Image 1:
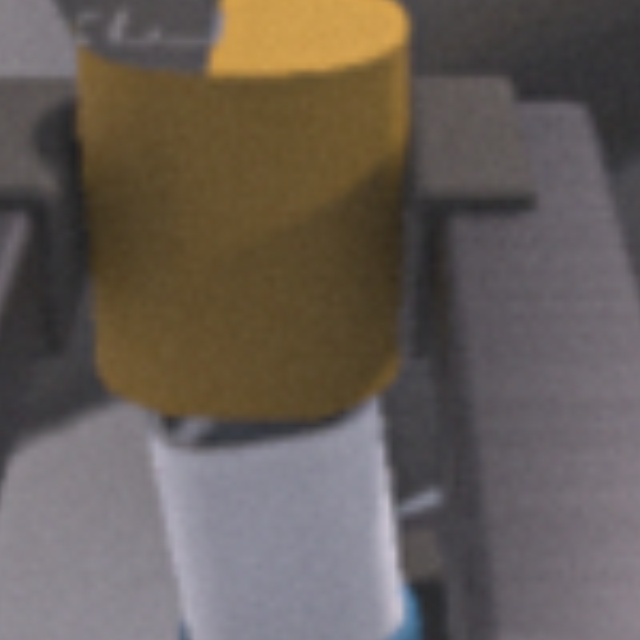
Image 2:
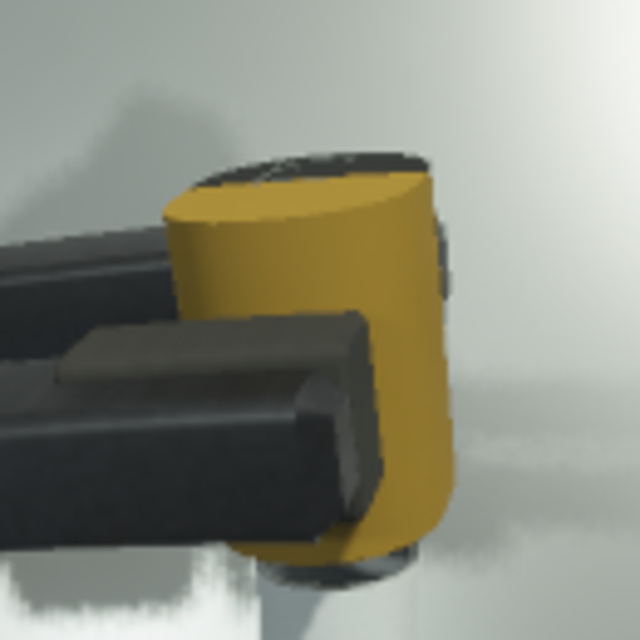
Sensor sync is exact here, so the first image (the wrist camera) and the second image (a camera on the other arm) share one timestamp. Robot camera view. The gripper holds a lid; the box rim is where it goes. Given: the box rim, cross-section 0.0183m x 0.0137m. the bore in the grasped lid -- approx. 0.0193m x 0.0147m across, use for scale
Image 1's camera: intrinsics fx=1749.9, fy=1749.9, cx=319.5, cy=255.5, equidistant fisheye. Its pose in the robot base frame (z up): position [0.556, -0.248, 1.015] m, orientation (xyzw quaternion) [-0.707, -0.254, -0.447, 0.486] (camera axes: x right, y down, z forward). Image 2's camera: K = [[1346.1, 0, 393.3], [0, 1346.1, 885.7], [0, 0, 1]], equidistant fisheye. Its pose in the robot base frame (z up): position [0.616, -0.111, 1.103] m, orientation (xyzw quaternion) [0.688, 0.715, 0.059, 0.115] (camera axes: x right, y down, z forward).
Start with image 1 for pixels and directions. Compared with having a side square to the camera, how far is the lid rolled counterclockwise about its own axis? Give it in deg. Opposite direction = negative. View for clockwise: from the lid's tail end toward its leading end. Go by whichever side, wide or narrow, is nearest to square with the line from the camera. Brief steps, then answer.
Across its leading end, its midline runs from (98, 353) to (399, 356)
Square to the camera, that would run from (97, 358) to (399, 351)
So it's rolled about 3° clockwise
Answer: -3
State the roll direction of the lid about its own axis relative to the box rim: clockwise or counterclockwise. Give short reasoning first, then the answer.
Across its leading end, its midline runs from (98, 353) to (399, 356)
Matched to the box rim, that would run from (97, 366) to (397, 343)
So it's rolled about 9° clockwise
Answer: clockwise
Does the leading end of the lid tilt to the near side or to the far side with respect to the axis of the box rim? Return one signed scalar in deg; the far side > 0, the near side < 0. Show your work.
If it were straight, the lid would be seen about 63° from end-on
It's seen about 59° from end-on
Its tail end leans 63 - 59 = 4° to the near side, so its leading end points to the far side
Answer: 4
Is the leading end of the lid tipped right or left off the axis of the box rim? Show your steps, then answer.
Leading end at (248, 355)
20 mm back along its center line: (243, 120)
If it were straight, that would be at (210, 115)
The difference has a component of 31.5 px right
At about 13.64 px/mm, that's 31.5 / 13.64 = 2.3 mm
Its tail end leans asin(2.3 / 20) = 7° that way, so its leading end points left
Answer: left
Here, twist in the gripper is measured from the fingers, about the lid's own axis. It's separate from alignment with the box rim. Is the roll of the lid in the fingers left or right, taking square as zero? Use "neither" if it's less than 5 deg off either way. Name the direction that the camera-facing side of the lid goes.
neither
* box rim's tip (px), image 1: (260, 402)
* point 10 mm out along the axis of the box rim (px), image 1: (242, 289)
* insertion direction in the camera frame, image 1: [0.12, 0.91, 0.41]
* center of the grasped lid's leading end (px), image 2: (339, 501)
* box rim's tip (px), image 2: (339, 549)
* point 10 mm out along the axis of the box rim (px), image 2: (336, 437)
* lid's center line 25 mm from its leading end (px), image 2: (303, 215)
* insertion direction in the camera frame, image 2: [0.00, 0.82, 0.58]
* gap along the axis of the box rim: 4.3 mm
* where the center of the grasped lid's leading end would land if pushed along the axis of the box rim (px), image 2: (340, 548)
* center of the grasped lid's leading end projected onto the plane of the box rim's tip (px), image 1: (256, 402)
